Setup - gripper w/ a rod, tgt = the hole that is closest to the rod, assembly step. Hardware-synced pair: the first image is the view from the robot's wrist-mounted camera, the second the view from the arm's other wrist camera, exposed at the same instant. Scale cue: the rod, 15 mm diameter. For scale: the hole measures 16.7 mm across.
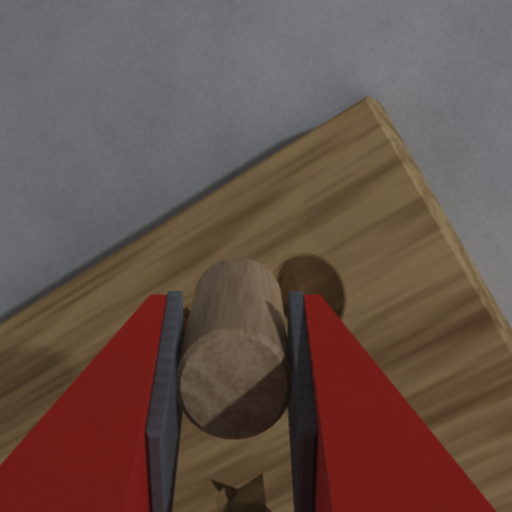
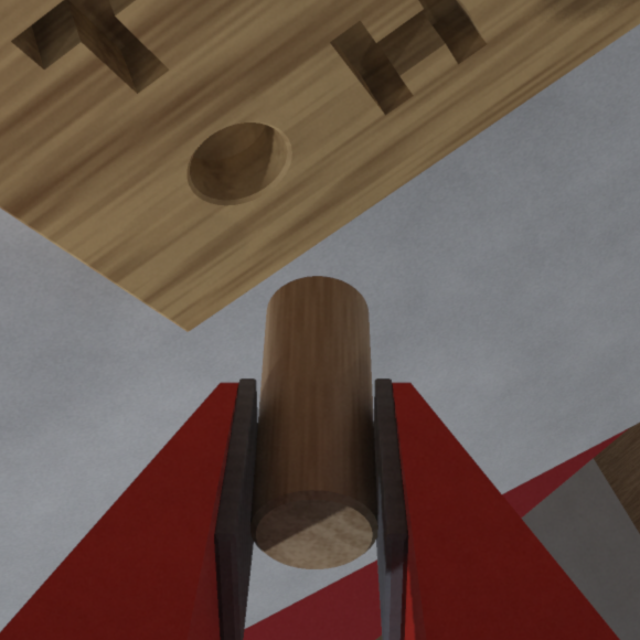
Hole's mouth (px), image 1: [303, 297]
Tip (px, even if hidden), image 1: [237, 299]
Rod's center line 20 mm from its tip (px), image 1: [235, 337]
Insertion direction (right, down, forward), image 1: [0.35, 0.03, 0.94]
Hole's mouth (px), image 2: [240, 165]
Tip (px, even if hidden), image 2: [317, 311]
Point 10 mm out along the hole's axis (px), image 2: [258, 206]
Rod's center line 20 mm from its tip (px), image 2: [316, 414]
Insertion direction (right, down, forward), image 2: [-0.35, -0.71, 0.61]
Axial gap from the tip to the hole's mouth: 30.9 mm
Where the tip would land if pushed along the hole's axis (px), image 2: [254, 173]
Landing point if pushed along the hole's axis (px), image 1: [292, 283]
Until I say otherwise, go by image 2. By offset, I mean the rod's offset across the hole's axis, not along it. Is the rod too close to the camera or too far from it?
Too far
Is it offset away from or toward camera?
Away
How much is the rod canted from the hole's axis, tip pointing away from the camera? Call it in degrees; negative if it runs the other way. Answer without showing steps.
15
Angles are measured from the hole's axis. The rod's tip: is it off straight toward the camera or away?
Away, by 15°.
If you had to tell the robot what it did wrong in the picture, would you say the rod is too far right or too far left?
I'd say it's too far right.
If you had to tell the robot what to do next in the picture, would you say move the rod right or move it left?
I'd say move it left.
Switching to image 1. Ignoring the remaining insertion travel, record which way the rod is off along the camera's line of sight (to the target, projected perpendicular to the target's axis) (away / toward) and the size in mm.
Away, 1.3 mm
